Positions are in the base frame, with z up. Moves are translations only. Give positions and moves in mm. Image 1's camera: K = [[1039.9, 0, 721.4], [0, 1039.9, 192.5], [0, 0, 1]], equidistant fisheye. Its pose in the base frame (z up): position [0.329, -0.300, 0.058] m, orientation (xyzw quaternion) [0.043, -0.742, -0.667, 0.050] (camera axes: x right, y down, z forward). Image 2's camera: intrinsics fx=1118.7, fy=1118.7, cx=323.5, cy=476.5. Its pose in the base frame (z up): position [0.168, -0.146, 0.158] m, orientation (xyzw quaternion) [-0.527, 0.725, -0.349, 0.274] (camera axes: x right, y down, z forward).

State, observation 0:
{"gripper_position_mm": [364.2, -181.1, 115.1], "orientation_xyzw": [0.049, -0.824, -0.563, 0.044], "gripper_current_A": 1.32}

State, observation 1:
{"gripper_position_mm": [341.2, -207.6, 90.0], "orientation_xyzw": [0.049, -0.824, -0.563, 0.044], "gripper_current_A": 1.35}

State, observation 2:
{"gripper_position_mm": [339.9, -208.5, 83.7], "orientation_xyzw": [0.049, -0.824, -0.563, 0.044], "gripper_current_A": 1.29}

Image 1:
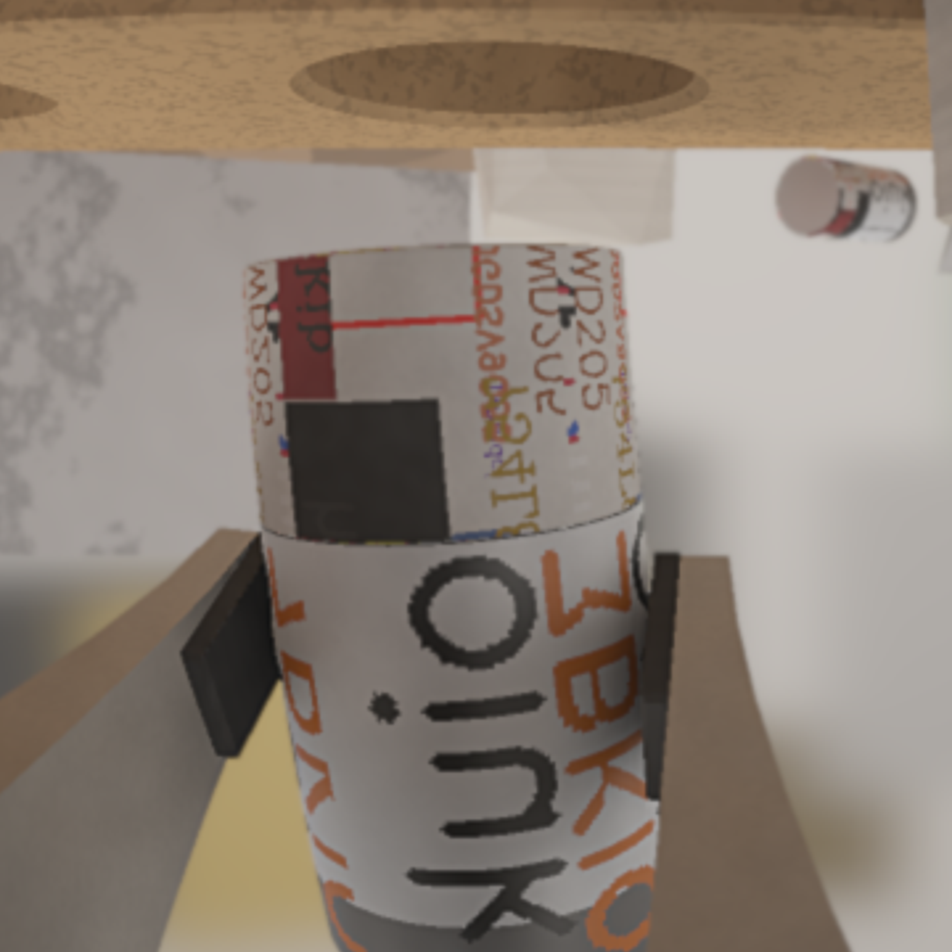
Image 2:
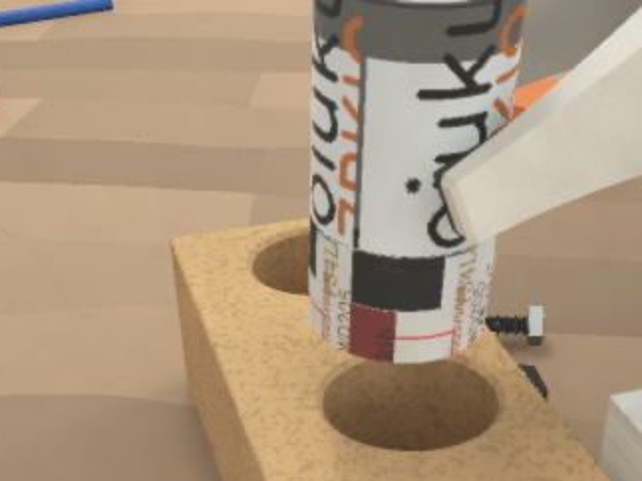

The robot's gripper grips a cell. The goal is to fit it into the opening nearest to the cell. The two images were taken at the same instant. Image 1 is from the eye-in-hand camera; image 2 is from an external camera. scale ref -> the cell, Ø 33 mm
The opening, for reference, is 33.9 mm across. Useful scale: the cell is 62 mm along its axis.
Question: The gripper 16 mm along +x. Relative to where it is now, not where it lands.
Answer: [16.0, 0.0, 0.0]
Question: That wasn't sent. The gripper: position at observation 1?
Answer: [341.2, -207.6, 90.0]
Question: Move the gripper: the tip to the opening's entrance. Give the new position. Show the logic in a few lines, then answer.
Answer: Now at [339.9, -208.5, 83.7]
Move by [-5.8, -0.8, -14.5]
x: 339.9 - 5.8 = 334.1
y: -208.5 - 0.8 = -209.3
z: 83.7 - 14.5 = 69.2
Answer: [334.1, -209.3, 69.2]
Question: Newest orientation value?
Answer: [0.049, -0.824, -0.563, 0.044]
